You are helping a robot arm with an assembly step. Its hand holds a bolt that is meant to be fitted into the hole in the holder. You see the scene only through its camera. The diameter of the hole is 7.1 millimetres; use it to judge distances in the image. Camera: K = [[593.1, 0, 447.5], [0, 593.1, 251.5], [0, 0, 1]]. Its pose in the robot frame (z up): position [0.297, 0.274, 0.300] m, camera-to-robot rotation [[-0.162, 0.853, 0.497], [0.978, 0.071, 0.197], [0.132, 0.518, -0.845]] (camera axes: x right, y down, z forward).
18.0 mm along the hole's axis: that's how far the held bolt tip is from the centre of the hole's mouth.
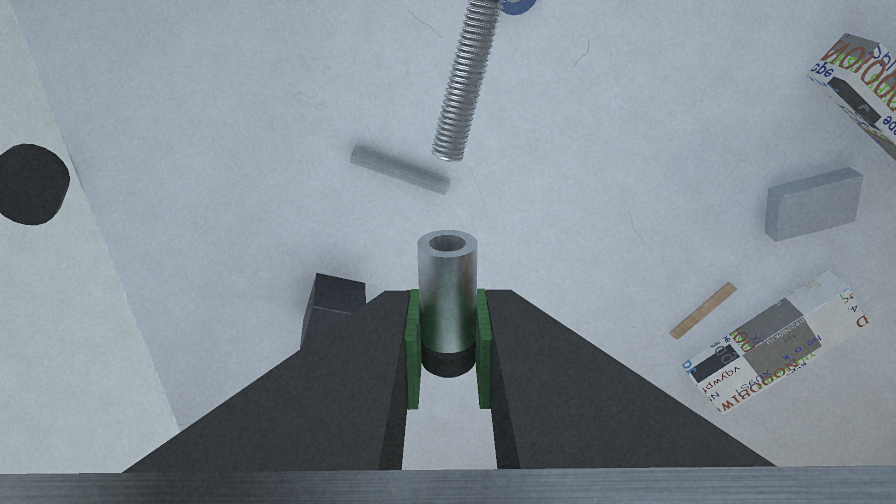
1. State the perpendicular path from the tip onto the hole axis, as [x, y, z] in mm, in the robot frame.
[0.1, 0.3, -2.0]
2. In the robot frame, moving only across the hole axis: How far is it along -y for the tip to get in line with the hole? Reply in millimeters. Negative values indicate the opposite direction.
-0.3
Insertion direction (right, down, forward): [0.01, 0.88, 0.47]
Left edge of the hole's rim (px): (428, 243)
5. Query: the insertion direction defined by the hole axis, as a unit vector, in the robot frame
[0.98, 0.16, 0.06]
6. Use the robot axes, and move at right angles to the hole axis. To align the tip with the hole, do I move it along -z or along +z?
-z
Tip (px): (446, 156)
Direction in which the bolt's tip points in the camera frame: [-0.24, 0.86, 0.44]
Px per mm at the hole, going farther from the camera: 2.4
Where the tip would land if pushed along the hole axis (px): (447, 247)
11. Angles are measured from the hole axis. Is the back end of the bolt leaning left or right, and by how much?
Right, 14°
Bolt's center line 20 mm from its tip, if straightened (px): (445, 35)
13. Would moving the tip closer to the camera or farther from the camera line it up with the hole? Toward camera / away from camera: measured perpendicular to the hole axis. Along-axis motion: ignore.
Farther
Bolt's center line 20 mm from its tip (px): (476, 39)
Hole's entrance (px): (447, 242)
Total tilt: 14 degrees
